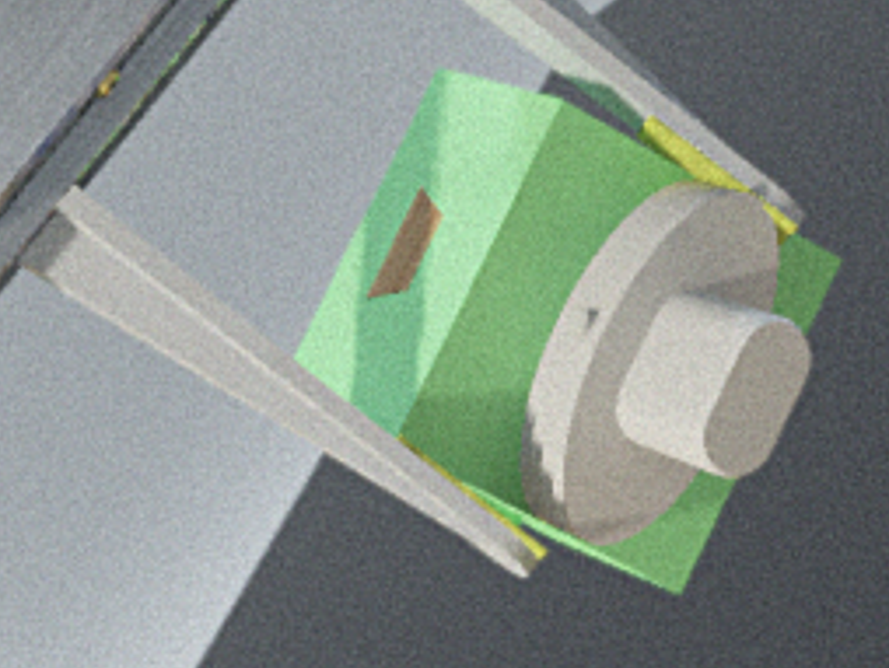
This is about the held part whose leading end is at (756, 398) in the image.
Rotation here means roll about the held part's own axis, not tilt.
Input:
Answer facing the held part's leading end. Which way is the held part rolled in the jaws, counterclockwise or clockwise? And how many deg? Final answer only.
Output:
14° counterclockwise

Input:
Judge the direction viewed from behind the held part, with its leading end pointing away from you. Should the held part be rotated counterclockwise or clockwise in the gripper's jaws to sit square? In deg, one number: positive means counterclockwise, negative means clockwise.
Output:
14

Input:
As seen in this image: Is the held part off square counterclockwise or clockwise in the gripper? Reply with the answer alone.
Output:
Counterclockwise

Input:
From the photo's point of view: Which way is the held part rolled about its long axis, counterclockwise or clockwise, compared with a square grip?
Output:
Counterclockwise
